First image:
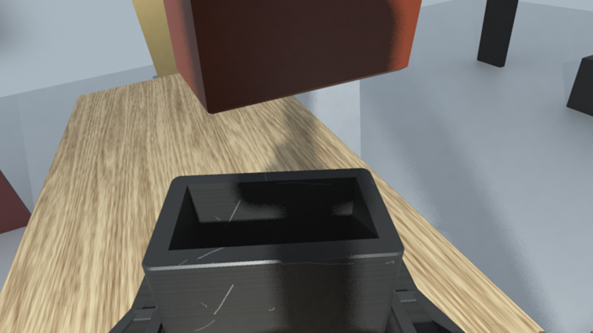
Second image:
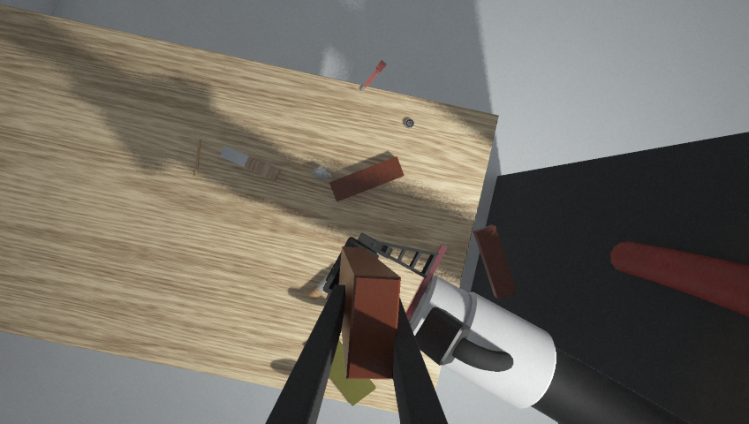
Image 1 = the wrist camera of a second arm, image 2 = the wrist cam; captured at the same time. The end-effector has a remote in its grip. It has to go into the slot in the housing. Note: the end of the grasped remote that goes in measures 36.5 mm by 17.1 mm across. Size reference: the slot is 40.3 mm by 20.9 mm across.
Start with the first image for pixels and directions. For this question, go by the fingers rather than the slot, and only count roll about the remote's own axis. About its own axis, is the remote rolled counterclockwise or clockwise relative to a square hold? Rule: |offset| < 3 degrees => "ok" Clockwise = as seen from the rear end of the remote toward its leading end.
ok

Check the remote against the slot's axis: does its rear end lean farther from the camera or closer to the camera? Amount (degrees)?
4.5 degrees closer

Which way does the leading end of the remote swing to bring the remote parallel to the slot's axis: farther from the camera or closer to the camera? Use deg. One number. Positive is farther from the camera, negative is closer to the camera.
-4.5

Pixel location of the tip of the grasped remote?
(294, 72)

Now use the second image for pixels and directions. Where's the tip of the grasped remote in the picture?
(351, 271)

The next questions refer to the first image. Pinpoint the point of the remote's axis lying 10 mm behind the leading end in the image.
(295, 12)

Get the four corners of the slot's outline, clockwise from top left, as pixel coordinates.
(187, 184), (356, 176), (379, 238), (167, 250)

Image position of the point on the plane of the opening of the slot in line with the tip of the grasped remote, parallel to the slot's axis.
(294, 201)

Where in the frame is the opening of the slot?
(274, 208)

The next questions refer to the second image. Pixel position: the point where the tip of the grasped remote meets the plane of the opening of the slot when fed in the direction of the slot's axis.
(351, 266)

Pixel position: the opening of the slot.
(350, 272)

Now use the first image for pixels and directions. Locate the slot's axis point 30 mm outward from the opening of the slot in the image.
(268, 72)

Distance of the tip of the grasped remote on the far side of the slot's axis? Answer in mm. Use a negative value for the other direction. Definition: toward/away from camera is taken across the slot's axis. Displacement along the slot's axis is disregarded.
2

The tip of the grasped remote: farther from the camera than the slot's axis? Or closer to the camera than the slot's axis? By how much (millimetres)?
2 mm farther

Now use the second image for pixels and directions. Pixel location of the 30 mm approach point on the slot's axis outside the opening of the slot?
(350, 278)

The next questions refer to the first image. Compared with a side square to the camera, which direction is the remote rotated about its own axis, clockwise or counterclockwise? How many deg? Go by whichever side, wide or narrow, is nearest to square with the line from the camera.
28.8 degrees counterclockwise

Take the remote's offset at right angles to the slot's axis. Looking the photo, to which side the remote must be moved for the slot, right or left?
Left

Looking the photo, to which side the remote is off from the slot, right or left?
Right

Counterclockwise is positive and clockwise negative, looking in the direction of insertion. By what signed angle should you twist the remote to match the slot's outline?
-24.3°

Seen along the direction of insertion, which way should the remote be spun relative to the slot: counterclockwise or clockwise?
It should be spun clockwise.

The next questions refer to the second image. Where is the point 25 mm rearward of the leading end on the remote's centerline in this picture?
(353, 277)
